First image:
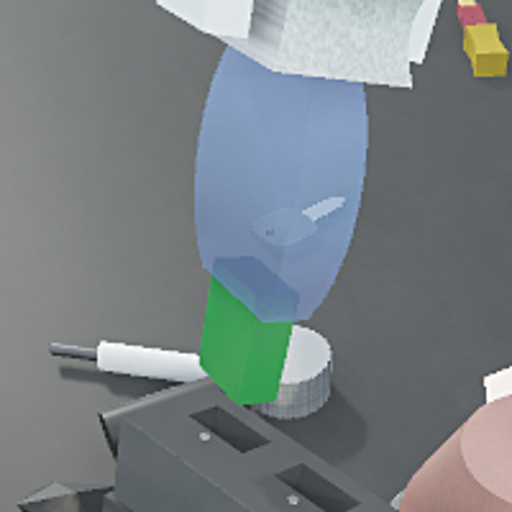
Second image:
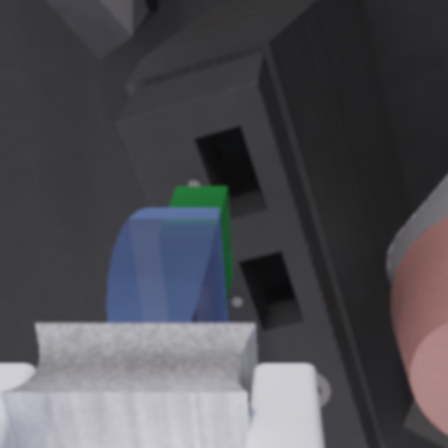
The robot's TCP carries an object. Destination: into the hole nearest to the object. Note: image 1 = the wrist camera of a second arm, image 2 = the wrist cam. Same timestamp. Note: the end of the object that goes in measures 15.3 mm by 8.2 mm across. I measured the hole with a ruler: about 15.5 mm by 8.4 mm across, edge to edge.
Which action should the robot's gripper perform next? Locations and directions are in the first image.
Twist the object 15° counterclockwise, as seen from its back end. Shift the object 5.6 mm to the far side. Then slide it straight in.
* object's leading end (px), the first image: (236, 383)
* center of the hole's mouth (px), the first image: (229, 428)
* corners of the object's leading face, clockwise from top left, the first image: (199, 365), (235, 362), (274, 401), (237, 405)
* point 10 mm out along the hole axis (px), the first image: (238, 383)
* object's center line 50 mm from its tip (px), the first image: (292, 81)
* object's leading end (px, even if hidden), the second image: (206, 228)
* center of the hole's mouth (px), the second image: (231, 175)
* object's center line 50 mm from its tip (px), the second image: (163, 398)
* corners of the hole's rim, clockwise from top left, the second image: (193, 138), (240, 125), (267, 209), (223, 221)
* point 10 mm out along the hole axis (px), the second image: (226, 197)
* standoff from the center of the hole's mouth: 12.8 mm
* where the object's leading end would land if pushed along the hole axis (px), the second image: (213, 199)
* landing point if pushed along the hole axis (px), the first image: (225, 442)
